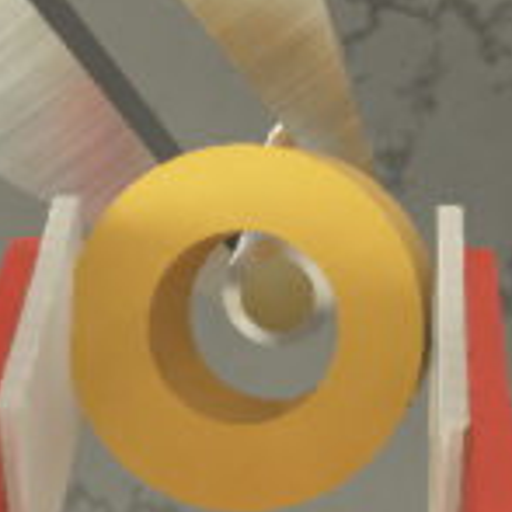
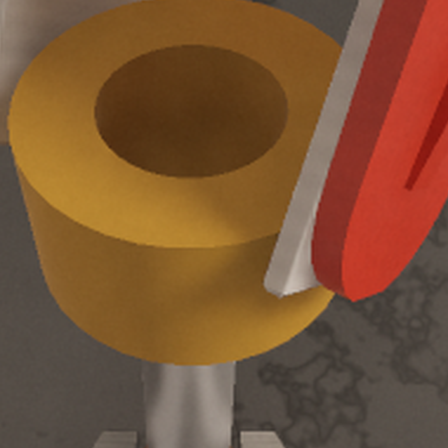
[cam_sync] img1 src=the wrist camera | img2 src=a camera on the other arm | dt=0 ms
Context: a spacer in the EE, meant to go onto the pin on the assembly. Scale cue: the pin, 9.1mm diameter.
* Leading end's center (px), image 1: [275, 311]
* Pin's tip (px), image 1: [277, 296]
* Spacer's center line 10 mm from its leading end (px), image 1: [252, 321]
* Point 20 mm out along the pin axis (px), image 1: [260, 364]
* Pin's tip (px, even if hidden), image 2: [188, 266]
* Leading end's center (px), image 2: [193, 238]
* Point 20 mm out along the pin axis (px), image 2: [189, 46]
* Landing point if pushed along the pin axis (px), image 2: [193, 262]
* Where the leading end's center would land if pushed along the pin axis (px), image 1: [277, 303]
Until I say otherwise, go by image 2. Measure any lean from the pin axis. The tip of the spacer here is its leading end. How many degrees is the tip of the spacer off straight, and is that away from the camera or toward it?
11°, away from the camera
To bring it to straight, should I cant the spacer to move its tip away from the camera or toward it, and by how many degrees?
Tip toward the camera, 11°
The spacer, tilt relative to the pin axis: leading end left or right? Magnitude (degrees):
Right, 1°
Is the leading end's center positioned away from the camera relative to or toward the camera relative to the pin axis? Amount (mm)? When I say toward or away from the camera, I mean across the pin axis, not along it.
0 mm
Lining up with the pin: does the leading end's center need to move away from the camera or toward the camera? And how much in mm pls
0 mm
